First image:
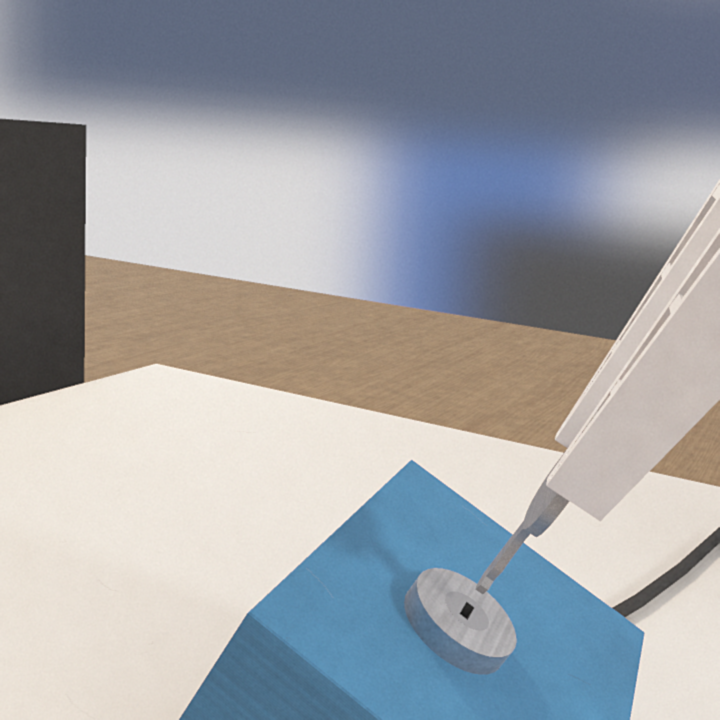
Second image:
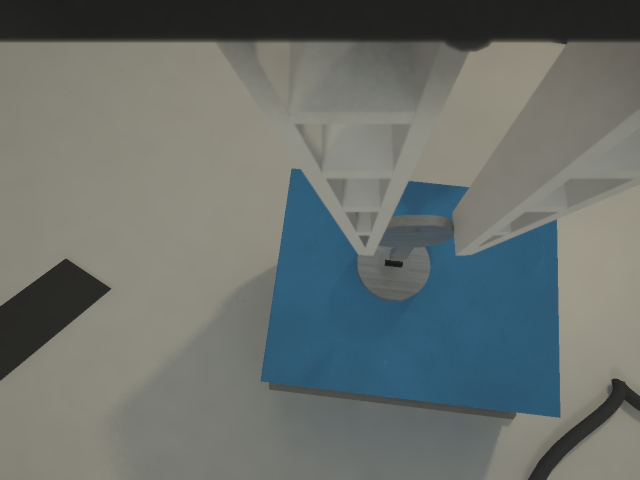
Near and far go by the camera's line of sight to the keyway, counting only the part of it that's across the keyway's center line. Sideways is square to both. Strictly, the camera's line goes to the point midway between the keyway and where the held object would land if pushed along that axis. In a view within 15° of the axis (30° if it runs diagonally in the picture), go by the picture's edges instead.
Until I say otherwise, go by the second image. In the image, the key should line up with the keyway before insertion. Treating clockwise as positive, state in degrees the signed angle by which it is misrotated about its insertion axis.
-7°

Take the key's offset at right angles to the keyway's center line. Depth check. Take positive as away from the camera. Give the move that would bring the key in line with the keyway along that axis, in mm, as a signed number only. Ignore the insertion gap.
-0.6

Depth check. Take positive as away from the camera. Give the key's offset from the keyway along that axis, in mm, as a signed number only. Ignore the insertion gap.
+0.6

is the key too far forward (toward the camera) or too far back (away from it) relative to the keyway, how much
too far back, 0.6 mm
